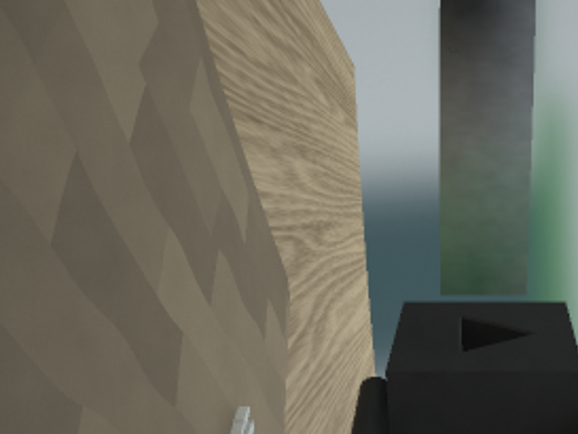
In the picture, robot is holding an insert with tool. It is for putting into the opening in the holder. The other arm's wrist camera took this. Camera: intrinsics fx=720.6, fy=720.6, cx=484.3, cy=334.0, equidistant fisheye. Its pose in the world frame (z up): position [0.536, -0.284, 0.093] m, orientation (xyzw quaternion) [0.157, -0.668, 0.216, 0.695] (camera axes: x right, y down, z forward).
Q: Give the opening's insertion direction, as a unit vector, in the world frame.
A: [-0.83, 0.56, -0.04]
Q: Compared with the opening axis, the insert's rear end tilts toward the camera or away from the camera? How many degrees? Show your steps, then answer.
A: If it were straight, the insert would be seen about 69° from end-on
It's seen about 68° from end-on
Its rear end leans 69 - 68 = 1° toward the camera, so its tip points away from the camera
=> 1° toward
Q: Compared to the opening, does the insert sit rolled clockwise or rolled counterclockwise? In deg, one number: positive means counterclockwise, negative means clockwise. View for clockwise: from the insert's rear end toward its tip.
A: -29
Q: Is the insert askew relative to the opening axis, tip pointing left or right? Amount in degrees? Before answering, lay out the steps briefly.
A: Tip at [482, 286]
30 mm back along its center line: [486, 43]
If it were straight, that would be at [482, 43]
The difference has a component of 4.1 px right
At about 8.76 px/mm, that's 4.1 / 8.76 = 0.5 mm
Its rear end leans asin(0.5 / 30) = 1° that way, so its tip points left
=> 1° left
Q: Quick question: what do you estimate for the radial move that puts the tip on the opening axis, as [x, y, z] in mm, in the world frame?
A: [-3.1, -4.5, 0.7]
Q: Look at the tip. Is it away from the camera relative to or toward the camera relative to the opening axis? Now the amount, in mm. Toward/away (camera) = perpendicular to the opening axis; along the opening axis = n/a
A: 5.4 mm toward
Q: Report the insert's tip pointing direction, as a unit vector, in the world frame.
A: [-0.83, 0.55, -0.05]
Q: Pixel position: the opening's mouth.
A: [484, 332]
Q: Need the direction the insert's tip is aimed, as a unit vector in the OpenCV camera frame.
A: [-0.02, 0.90, 0.43]
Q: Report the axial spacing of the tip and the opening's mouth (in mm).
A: 9.0
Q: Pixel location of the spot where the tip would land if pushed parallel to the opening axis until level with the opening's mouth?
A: [482, 350]
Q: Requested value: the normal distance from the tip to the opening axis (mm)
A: 5.5
